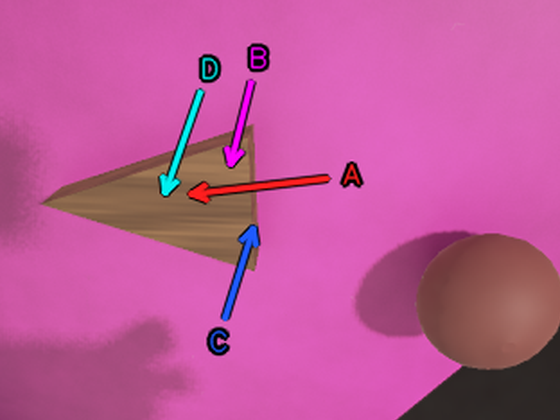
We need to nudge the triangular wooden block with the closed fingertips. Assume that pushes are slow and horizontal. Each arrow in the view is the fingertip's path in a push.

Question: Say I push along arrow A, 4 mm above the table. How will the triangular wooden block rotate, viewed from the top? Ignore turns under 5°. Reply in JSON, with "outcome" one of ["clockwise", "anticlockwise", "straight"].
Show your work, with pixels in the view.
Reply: The push goes from (326, 178) to (191, 194).
In the view, it goes mostly left.
The center of mass is at (186, 199). Projected to the push's height, it's at (189, 195).
The push's line passes through the center of mass.
Pushing left, through the center of mass, slides it with almost no turn.
Answer: {"outcome": "straight"}
